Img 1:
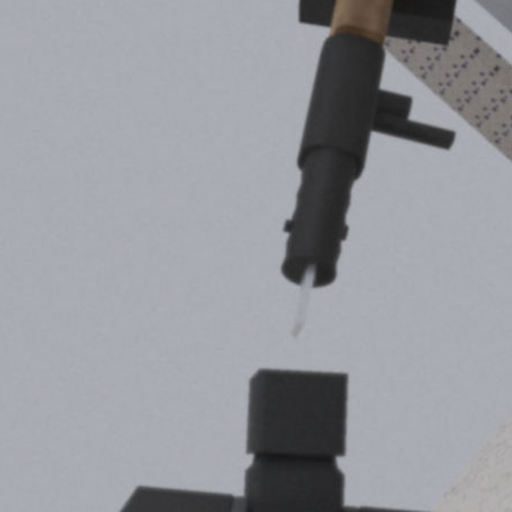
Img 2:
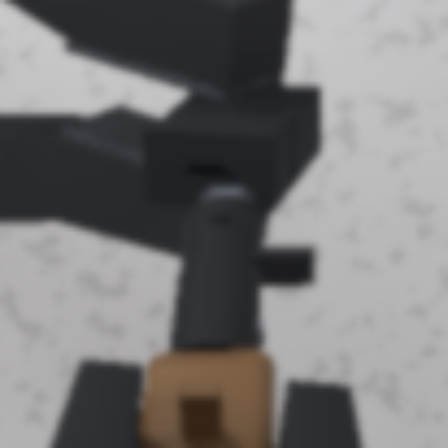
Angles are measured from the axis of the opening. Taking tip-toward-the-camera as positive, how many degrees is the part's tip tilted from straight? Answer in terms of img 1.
14 degrees

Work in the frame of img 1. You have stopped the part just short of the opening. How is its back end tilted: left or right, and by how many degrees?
Right, 8°

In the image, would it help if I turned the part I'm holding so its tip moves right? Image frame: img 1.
Yes

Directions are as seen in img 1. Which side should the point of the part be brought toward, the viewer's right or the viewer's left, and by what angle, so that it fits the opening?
The viewer's right, 8°

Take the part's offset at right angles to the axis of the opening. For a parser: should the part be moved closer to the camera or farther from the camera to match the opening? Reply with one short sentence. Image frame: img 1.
It should be moved closer to the camera.

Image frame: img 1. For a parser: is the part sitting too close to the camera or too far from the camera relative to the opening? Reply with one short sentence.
It is too far from the camera.

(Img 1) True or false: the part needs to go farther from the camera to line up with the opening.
False
